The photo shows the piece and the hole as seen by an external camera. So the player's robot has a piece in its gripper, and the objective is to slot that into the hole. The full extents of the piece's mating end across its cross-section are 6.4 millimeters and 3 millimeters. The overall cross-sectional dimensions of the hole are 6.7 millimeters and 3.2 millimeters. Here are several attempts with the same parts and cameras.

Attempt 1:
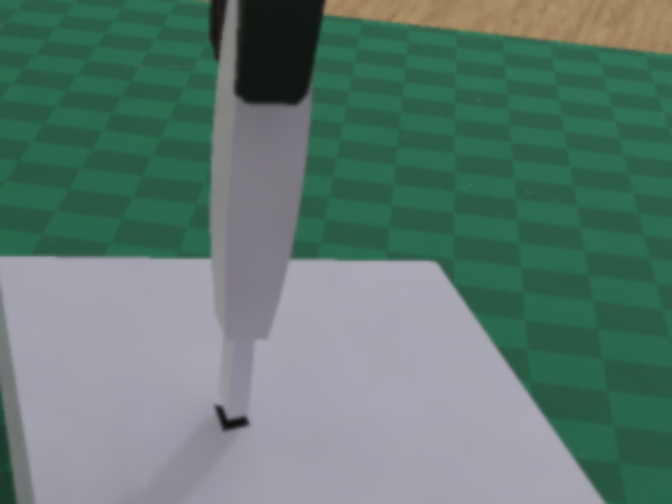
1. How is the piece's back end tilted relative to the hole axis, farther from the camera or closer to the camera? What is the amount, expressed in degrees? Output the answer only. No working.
0°

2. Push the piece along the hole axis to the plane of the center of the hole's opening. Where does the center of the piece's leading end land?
(232, 417)

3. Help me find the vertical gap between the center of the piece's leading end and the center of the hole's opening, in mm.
1.0

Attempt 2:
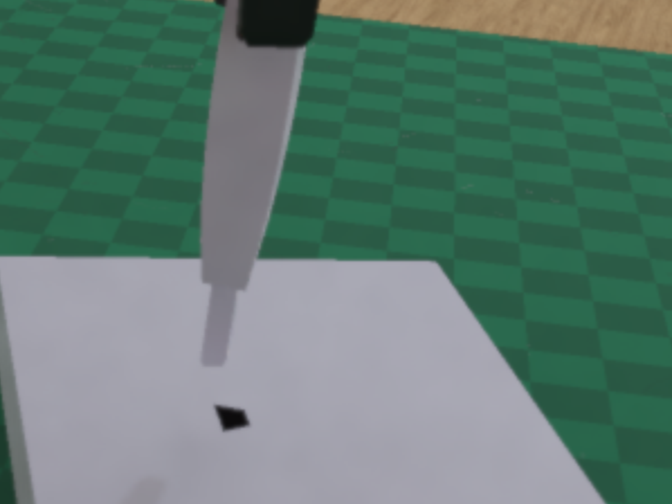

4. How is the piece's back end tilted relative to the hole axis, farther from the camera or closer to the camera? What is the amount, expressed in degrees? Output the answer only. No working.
2° closer

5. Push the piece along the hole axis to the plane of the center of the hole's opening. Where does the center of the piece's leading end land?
(209, 422)

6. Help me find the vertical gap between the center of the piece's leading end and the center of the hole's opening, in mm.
8.8

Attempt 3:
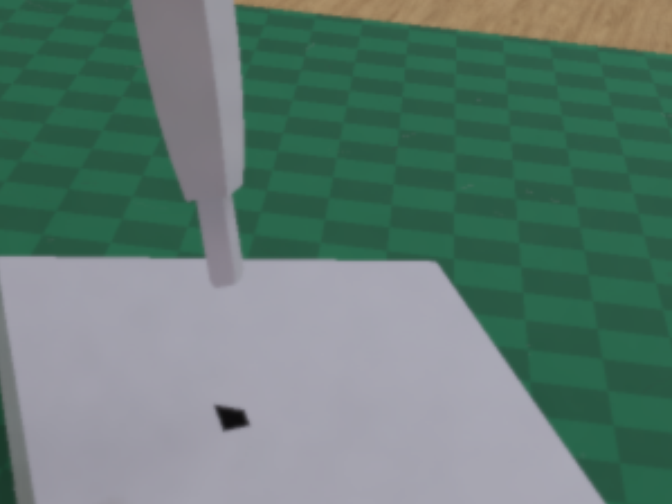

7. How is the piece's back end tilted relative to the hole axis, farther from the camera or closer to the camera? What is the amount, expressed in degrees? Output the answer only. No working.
9° farther

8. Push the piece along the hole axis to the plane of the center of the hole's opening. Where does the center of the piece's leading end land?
(219, 397)

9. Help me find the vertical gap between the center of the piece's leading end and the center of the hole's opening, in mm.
16.0

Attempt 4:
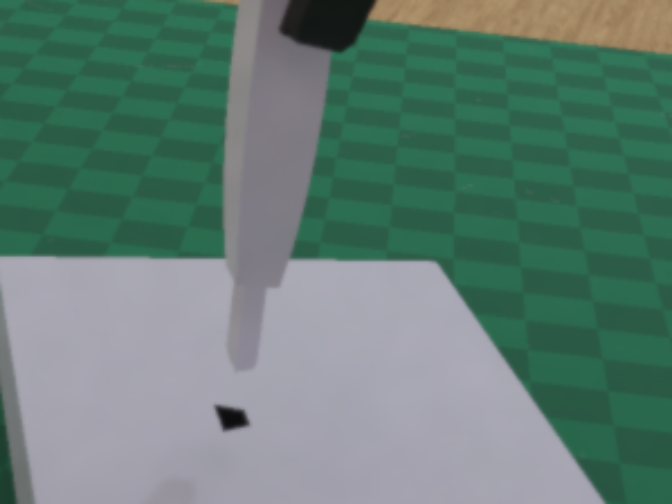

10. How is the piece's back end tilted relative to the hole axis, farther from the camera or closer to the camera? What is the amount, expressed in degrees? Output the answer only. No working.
4° farther

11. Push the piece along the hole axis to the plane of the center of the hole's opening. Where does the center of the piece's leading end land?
(235, 426)

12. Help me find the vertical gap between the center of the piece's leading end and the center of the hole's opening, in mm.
8.5

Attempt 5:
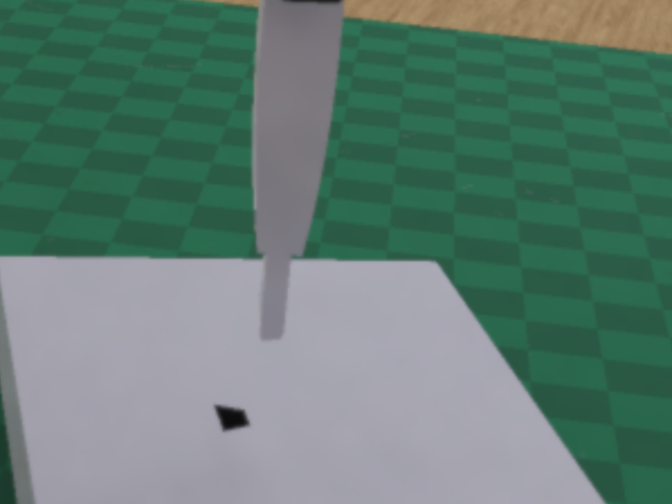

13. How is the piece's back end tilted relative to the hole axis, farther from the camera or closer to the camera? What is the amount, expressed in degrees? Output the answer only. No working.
2° farther

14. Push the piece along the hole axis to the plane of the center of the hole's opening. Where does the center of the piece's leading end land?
(260, 435)

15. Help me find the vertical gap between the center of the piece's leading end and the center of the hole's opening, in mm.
13.8

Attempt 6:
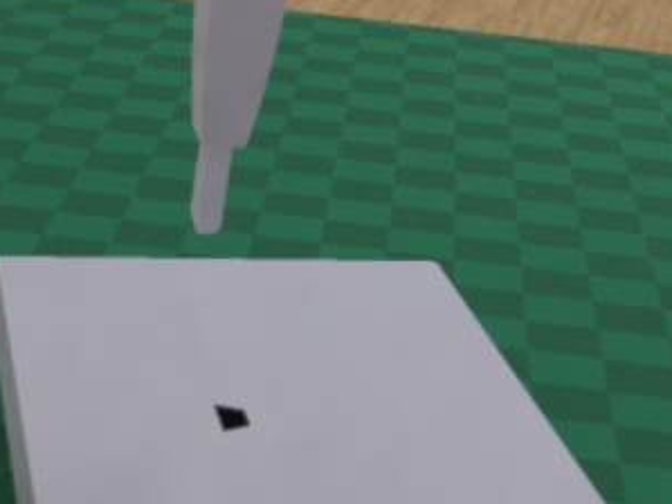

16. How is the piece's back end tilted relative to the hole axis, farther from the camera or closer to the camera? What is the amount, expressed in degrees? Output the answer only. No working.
1° farther

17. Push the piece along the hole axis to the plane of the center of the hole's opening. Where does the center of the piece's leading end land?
(189, 419)

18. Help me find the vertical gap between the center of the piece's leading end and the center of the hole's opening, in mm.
25.6

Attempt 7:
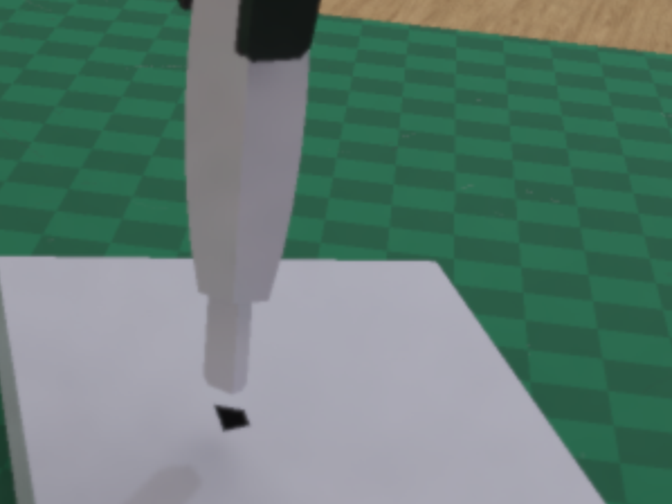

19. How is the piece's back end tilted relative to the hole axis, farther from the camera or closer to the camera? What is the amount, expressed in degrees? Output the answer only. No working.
12° farther

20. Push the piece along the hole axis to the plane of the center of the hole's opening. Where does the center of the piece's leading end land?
(223, 432)

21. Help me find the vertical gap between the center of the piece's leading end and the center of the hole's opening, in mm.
6.0

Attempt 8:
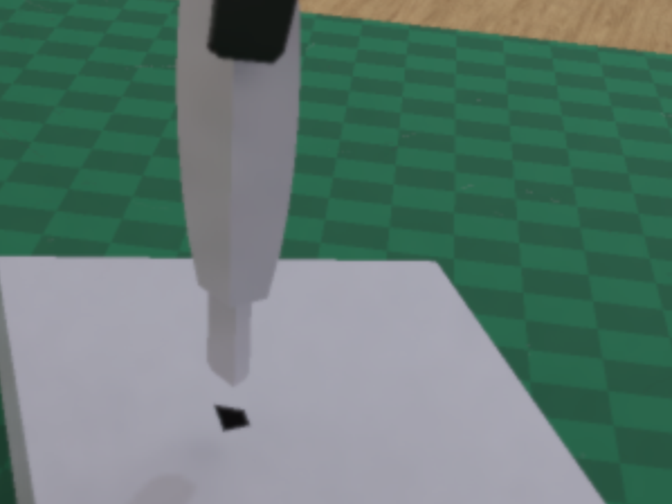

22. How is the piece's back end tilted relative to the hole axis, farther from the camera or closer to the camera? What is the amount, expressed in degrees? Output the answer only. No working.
2° closer

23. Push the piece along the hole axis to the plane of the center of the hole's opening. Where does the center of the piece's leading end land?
(225, 430)

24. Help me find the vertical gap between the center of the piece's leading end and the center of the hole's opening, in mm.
7.3
